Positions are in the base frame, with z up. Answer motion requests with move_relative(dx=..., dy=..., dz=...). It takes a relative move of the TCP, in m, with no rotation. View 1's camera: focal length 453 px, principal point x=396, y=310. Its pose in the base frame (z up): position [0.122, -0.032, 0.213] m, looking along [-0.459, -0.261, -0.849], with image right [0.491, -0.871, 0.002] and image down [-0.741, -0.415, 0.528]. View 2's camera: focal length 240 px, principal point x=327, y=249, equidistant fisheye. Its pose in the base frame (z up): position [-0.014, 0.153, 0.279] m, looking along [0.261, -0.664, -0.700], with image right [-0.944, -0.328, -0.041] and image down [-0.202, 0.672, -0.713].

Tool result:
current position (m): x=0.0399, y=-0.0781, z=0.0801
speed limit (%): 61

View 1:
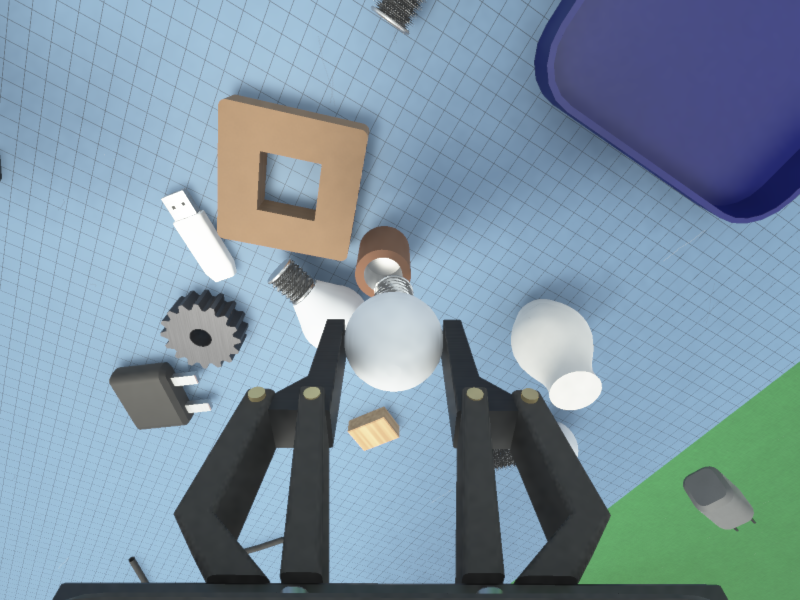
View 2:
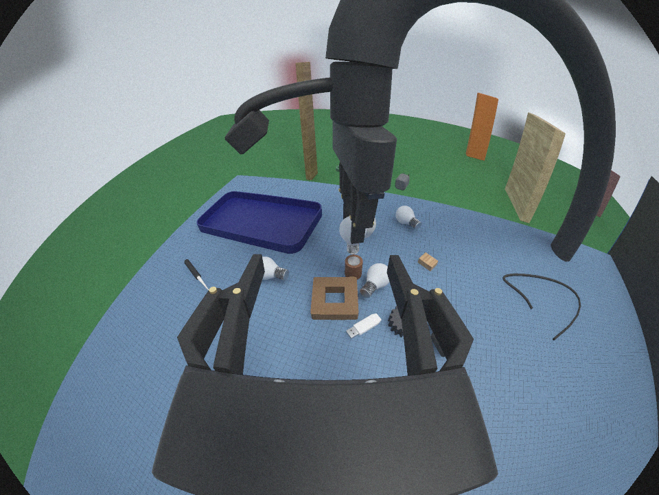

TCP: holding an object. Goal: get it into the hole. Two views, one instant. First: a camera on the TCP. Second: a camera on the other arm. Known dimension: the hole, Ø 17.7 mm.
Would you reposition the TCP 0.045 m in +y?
move_relative(dx=0.0000, dy=0.0450, dz=0.0000)
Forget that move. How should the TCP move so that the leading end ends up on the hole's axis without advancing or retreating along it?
move_relative(dx=-0.0030, dy=0.0040, dz=0.0000)
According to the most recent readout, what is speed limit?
61%
